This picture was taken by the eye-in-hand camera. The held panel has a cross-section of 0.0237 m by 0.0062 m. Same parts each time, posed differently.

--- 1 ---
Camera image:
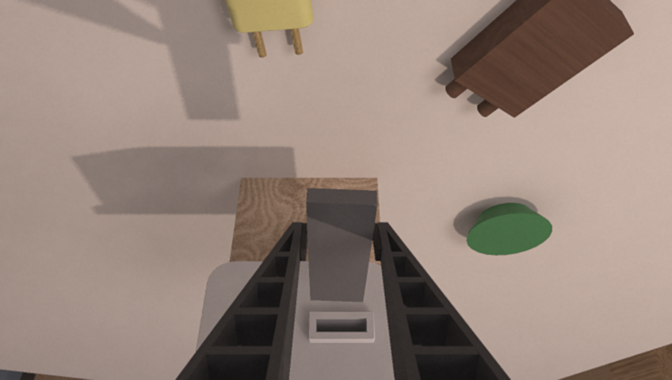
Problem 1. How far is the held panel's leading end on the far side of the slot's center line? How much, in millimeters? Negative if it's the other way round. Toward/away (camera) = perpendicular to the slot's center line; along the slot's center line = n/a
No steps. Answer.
6.0
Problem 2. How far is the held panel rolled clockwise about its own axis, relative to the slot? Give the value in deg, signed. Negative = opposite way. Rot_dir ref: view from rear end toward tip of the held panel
2
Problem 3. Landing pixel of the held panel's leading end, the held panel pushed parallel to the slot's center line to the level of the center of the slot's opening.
(336, 313)
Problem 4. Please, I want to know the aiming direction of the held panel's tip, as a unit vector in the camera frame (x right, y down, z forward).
[-0.02, 0.61, 0.79]

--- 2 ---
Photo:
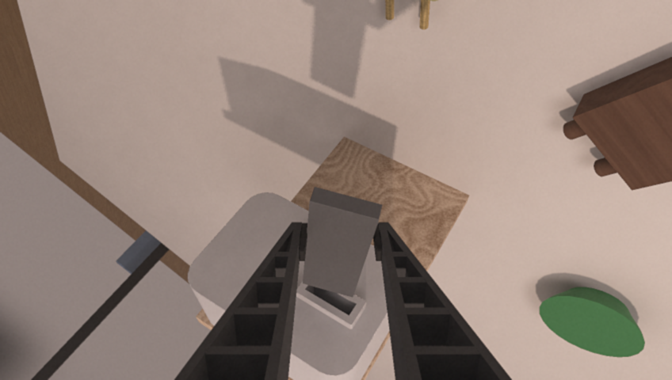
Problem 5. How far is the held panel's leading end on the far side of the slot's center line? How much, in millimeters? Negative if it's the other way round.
2.9
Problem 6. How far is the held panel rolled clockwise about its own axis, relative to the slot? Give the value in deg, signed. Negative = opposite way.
-18
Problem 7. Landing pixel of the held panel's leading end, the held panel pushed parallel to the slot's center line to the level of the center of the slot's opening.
(329, 290)
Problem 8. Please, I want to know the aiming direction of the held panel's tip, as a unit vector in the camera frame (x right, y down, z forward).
[-0.09, 0.53, 0.85]

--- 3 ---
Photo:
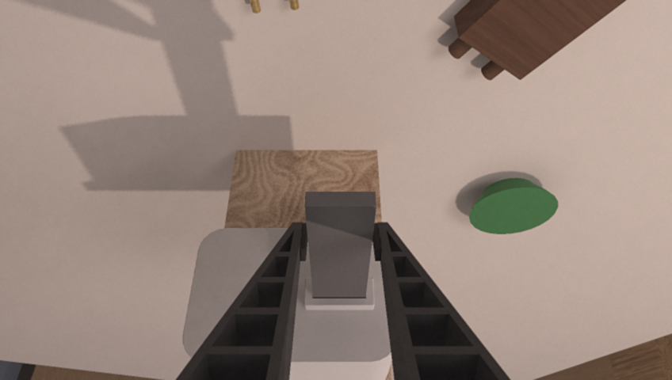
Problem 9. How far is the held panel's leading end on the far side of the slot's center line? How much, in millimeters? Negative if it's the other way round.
0.0
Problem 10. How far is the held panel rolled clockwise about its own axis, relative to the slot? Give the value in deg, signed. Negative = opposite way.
0
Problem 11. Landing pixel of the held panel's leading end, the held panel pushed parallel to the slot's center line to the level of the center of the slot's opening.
(339, 291)
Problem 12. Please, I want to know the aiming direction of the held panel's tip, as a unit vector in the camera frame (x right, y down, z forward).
[0.00, 0.58, 0.81]

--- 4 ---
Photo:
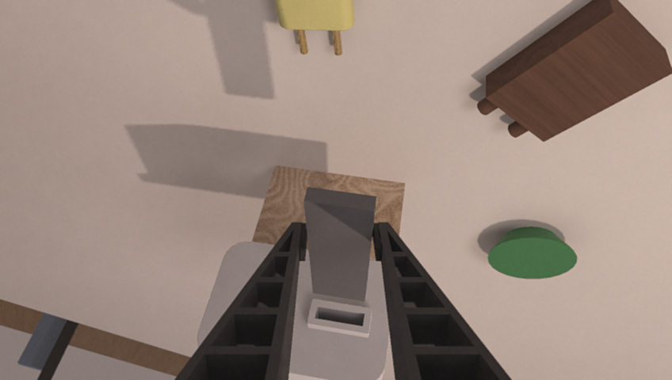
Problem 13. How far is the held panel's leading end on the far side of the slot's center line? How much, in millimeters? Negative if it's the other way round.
0.0
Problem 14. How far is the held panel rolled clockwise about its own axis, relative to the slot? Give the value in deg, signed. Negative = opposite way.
0
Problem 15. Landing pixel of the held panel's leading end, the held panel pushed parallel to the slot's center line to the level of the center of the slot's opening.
(339, 315)
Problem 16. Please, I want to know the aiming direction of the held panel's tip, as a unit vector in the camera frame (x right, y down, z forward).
[0.00, 0.58, 0.81]

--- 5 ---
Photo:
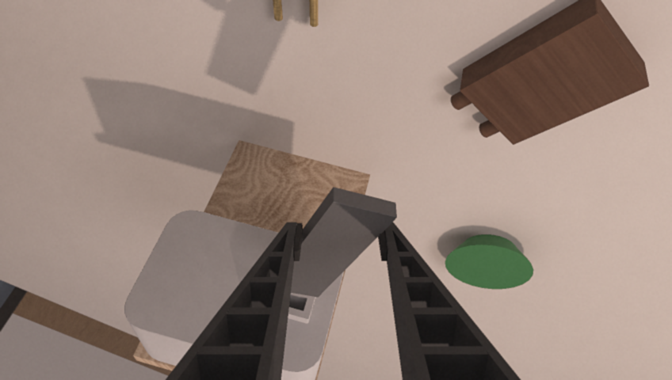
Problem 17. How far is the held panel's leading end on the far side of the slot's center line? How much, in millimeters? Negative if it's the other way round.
-1.4
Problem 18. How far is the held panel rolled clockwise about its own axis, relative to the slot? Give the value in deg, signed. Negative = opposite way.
-14
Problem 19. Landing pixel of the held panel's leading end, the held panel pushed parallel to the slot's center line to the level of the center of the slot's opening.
(292, 301)
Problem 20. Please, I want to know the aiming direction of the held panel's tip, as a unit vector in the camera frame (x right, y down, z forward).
[-0.39, 0.53, 0.75]

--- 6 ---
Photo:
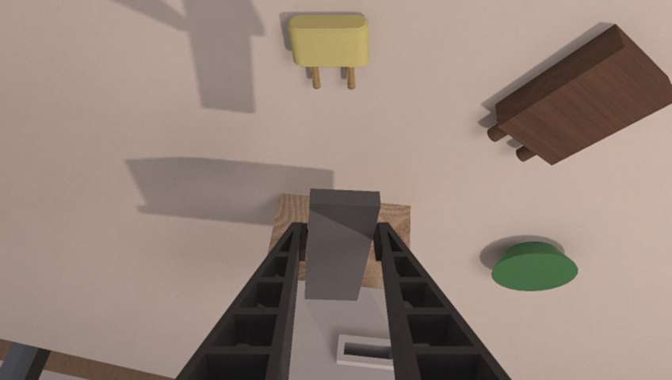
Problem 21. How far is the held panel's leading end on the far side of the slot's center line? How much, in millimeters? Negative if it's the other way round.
9.4
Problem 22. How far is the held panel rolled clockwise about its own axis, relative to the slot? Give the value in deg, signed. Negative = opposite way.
-6
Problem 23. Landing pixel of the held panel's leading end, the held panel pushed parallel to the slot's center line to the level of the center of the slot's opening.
(330, 326)
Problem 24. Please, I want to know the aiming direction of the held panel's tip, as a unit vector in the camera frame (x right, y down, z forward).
[-0.07, 0.61, 0.79]
